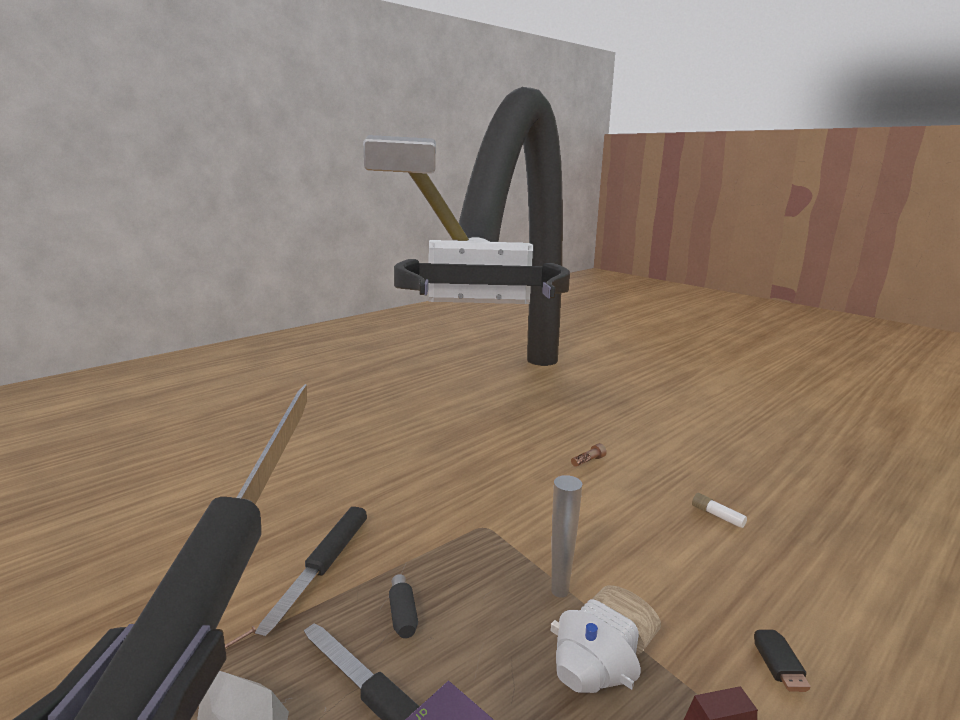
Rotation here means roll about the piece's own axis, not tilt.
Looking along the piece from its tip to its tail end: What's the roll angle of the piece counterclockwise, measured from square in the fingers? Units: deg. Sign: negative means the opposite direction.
+7.7
